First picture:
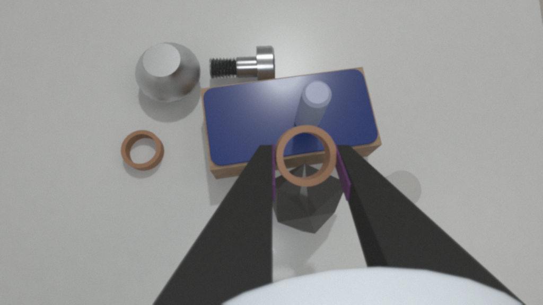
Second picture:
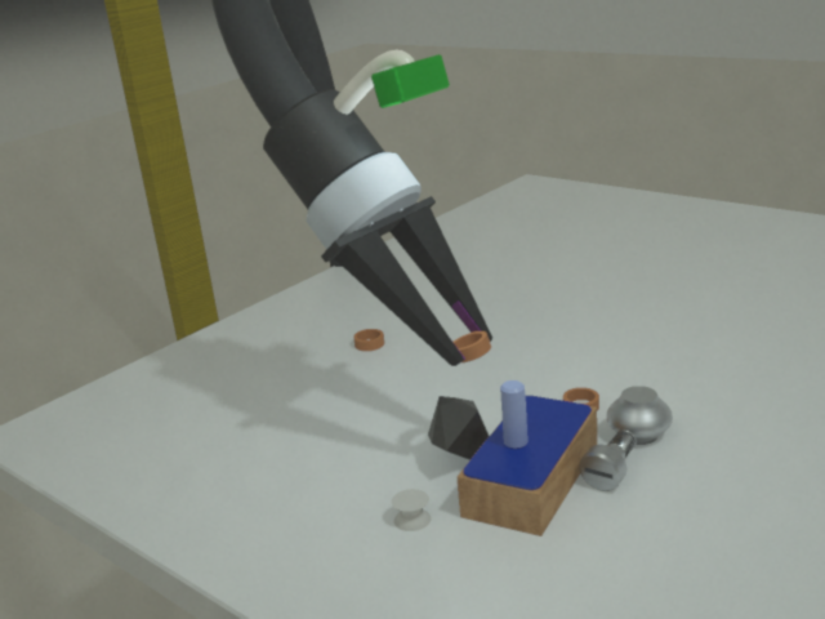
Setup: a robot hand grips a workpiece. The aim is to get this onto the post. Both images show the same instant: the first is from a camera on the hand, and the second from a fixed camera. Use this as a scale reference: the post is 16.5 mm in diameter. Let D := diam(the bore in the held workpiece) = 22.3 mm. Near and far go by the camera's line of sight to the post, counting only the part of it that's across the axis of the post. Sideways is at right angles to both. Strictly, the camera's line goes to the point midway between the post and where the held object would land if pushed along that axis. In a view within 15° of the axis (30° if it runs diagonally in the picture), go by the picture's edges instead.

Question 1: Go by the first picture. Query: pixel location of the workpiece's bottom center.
(302, 154)
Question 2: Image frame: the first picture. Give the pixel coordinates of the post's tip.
(317, 92)
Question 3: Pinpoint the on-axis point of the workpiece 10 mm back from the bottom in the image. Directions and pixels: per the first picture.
(306, 155)
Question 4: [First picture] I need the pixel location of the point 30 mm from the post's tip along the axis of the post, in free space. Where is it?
(327, 65)
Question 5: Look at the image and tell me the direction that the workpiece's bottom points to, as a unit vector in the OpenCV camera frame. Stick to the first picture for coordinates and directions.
[-0.10, -0.04, 0.99]
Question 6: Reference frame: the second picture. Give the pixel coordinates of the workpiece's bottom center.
(472, 353)
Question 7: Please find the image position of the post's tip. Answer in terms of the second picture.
(512, 384)
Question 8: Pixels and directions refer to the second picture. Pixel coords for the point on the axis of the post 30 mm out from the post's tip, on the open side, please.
(509, 344)
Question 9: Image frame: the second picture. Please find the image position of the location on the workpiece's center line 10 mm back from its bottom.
(467, 340)
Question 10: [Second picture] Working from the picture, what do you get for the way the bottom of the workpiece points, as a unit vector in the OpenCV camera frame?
[0.37, 0.89, 0.26]
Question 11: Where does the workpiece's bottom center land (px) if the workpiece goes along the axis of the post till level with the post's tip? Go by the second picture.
(473, 366)
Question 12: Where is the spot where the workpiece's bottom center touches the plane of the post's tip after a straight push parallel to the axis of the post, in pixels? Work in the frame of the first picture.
(300, 159)
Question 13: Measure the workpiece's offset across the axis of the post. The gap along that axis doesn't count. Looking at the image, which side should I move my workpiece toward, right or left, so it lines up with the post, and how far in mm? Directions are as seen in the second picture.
Right, 26 mm
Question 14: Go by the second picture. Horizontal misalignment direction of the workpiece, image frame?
left
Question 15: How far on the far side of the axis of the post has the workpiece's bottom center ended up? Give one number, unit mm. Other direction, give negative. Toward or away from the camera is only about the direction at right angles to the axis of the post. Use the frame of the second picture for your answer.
30
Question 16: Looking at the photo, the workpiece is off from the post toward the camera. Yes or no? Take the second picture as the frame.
No
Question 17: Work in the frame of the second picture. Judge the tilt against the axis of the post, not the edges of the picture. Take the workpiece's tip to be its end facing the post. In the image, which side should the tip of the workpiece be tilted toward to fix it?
Left
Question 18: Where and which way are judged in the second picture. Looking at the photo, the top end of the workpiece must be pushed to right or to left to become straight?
right
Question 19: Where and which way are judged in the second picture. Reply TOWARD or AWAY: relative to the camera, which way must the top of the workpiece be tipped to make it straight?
TOWARD
